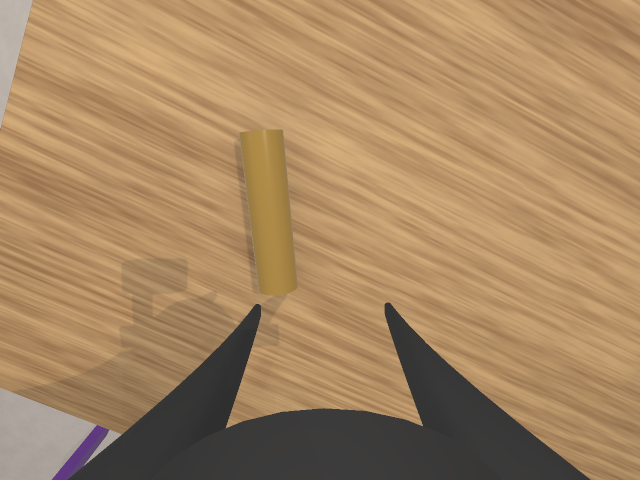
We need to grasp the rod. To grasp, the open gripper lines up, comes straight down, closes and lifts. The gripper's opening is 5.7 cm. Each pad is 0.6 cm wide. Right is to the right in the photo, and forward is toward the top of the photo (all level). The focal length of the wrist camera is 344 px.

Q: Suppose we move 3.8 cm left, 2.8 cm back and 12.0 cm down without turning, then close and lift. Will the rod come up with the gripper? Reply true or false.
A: false

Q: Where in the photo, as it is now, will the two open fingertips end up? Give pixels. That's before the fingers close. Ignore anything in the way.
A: [241, 277] and [310, 276]

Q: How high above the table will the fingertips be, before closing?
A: 3.3 cm

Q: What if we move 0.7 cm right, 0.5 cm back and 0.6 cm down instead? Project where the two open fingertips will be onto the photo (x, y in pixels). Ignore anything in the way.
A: [278, 313] and [397, 312]

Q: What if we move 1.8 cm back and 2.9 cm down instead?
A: [271, 315] and [373, 314]

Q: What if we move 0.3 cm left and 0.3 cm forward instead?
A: [254, 302] and [378, 301]

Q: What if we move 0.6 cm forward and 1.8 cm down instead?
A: [266, 283] and [378, 281]

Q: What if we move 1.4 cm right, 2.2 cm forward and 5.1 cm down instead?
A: [297, 237] and [393, 235]

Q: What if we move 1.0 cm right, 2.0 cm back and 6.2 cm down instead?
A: [293, 296] and [381, 295]

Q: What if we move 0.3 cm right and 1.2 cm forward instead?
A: [266, 286] and [391, 284]
